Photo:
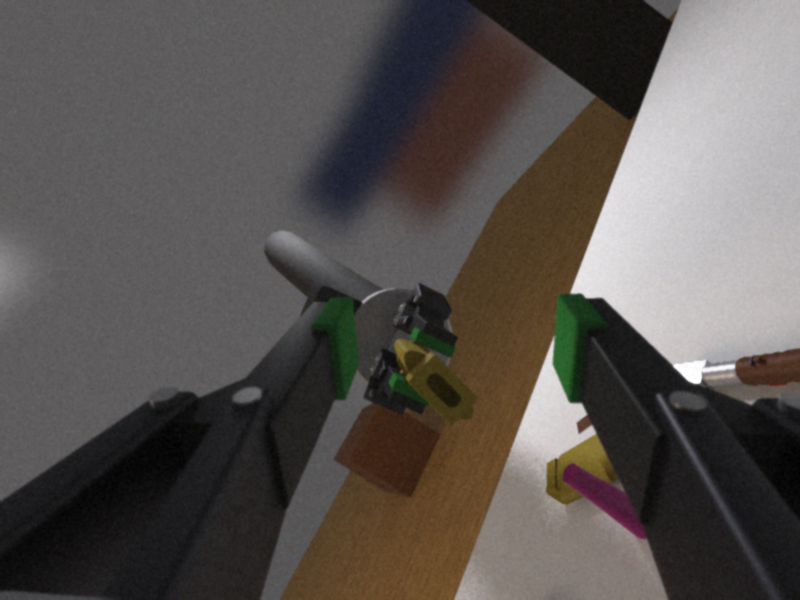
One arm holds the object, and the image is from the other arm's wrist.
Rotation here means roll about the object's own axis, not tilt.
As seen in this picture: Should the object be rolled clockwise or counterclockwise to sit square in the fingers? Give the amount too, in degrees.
Counterclockwise, 19.6 degrees
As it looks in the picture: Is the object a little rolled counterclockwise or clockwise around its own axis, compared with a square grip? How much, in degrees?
Clockwise, 19.6 degrees
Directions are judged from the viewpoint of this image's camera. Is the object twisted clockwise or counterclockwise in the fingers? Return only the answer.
Clockwise
